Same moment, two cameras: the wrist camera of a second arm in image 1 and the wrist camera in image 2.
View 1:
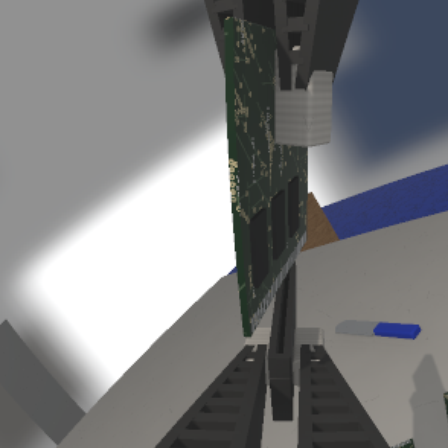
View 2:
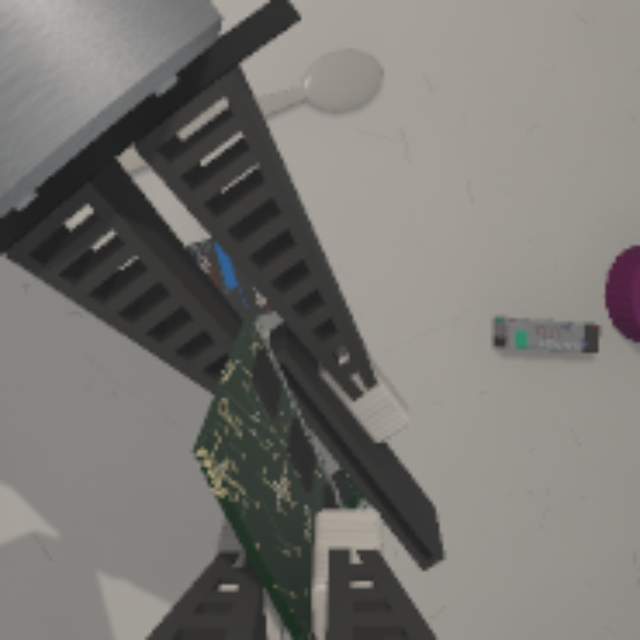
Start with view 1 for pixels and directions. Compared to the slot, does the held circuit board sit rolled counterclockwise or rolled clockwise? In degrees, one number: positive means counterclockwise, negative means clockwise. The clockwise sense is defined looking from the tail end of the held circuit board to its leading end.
-13
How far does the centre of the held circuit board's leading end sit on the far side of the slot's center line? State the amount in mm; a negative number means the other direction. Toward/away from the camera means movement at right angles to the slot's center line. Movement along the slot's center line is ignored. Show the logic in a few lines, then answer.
View 1: leading end at (281, 278), slot at (284, 300)
View 2: leading end at (311, 443), slot at (357, 466)
Let g be the gap along the axis, d the offset away from view 1's camera, and s the offset to the right in view 1
s ≈ -0.5 mm
In view 1 it looks 5.9 mm out along the axis: 0.86 g + 0.5 d = 5.9
In view 2 it looks -8.6 mm across the axis (right is positive): 0.6 d - 0.8 s = -8.6
Solving: g = 15.6 mm, d = -15.0 mm
Answer: -15.0
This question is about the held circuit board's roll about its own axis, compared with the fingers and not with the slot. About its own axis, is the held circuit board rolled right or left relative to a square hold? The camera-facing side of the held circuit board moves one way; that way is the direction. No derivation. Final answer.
Right
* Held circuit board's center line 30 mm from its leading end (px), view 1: (278, 168)
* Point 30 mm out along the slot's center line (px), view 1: (281, 209)
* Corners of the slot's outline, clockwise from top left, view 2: (274, 368), (283, 362), (432, 555), (425, 560)
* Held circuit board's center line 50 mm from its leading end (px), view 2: (298, 581)
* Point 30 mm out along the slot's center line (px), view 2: (360, 536)
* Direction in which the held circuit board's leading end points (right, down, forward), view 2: [-0.03, -0.45, 0.89]
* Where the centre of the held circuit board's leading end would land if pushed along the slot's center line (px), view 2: (313, 413)
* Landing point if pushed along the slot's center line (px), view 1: (283, 326)
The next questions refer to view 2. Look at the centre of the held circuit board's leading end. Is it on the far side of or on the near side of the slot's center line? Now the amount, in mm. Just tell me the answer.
Near side, 11.7 mm
